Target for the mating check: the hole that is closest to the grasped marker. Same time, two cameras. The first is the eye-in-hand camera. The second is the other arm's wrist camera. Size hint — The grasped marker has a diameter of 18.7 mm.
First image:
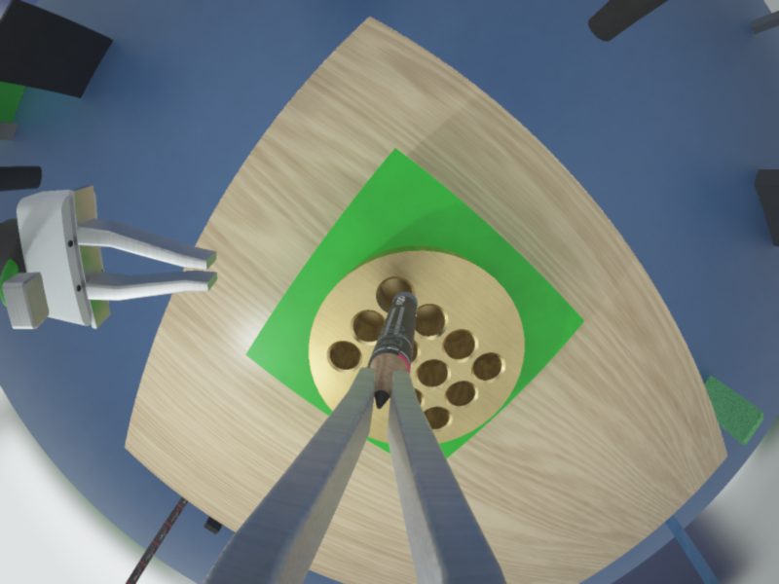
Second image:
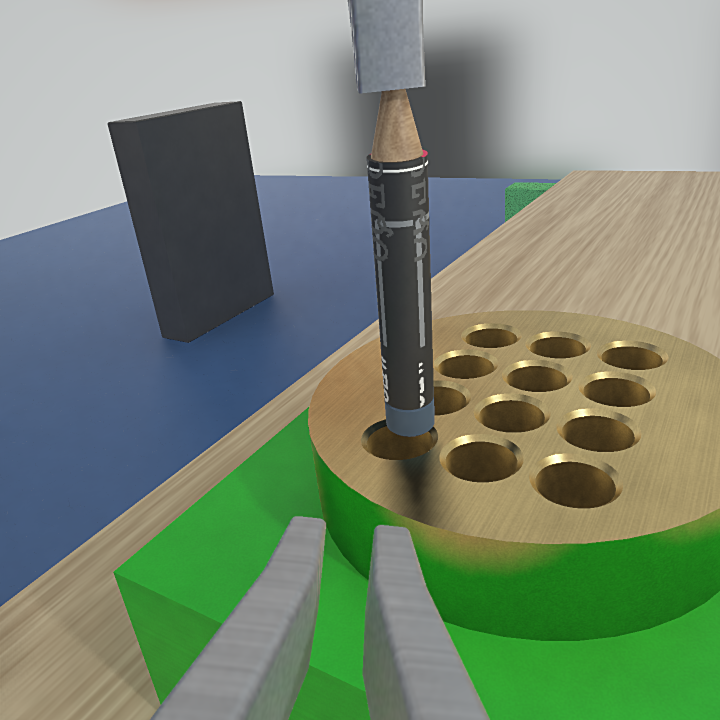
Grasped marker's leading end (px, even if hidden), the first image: (405, 303)
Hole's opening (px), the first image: (395, 295)
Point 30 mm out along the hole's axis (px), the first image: (394, 307)
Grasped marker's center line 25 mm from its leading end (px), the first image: (402, 314)
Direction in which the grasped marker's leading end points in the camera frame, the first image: [0.12, -0.24, 0.96]
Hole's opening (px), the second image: (399, 437)
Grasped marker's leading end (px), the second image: (410, 423)
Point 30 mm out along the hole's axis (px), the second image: (393, 366)
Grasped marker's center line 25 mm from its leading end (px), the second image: (407, 368)
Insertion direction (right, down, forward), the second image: [0.10, 0.89, 0.44]
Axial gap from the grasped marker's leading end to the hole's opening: 0.8 mm
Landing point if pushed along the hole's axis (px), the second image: (410, 425)
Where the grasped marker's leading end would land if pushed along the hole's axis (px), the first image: (405, 303)
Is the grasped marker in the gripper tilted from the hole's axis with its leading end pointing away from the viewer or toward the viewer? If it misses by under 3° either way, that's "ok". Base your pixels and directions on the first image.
ok
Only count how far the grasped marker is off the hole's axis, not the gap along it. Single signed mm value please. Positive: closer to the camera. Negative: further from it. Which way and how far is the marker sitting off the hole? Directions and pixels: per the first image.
-5.8
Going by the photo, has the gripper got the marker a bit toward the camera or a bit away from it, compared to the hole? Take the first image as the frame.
A bit away from the camera, 5.8 mm.
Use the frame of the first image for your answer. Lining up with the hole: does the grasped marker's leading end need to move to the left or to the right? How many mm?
7.1 mm left
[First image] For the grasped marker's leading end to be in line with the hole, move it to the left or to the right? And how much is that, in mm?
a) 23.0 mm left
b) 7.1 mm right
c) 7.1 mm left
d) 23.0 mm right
c
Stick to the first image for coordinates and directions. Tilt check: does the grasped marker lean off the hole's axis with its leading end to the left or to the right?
Right
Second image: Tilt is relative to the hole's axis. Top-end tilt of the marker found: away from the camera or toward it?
The top end is tilted 5° toward the camera.
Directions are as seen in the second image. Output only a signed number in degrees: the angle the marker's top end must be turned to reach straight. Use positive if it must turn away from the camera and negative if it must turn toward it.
5
